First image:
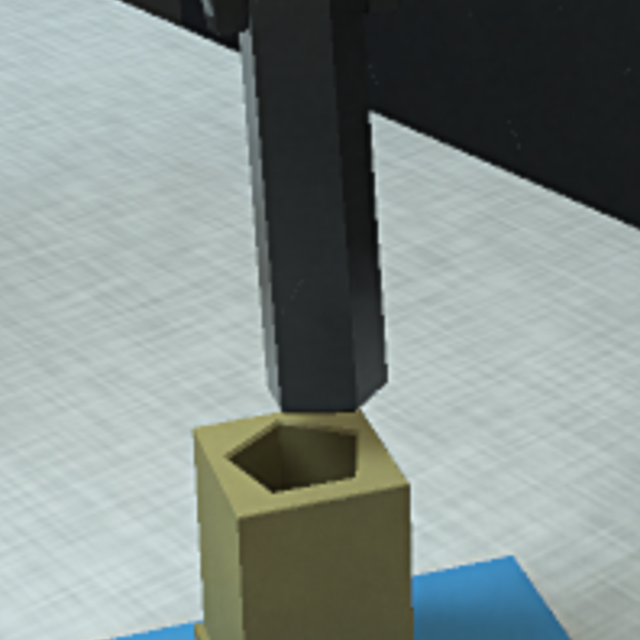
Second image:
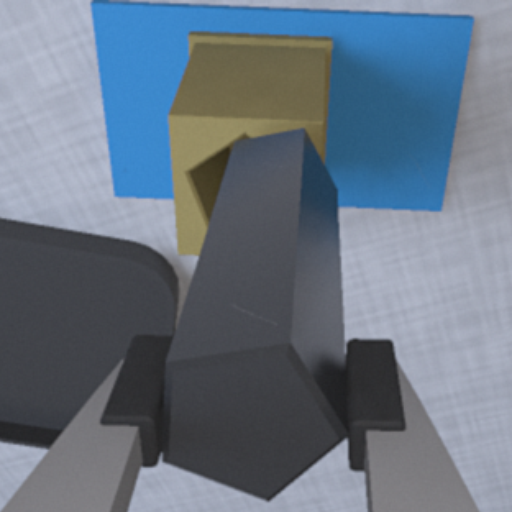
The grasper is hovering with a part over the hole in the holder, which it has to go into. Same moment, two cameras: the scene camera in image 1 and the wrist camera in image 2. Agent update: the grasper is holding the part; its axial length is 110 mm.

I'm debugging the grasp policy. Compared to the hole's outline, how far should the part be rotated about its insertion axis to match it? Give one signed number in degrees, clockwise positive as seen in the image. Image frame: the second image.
-23°
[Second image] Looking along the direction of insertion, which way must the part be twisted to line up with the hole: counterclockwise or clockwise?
counterclockwise
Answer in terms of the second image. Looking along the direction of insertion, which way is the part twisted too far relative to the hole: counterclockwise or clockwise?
clockwise
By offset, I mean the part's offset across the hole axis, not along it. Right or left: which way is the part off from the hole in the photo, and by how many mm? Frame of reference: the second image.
Right, 8.2 mm
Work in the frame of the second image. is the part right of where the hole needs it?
yes
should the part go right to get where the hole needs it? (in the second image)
no
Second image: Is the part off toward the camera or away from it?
toward
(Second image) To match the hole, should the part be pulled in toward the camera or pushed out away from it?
Pushed out
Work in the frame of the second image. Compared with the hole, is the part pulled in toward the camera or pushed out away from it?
Pulled in
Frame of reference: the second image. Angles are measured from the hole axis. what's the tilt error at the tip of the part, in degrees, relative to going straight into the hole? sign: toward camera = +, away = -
-9°
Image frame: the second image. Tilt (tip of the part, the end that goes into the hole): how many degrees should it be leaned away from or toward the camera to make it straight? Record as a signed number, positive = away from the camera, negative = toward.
-9°
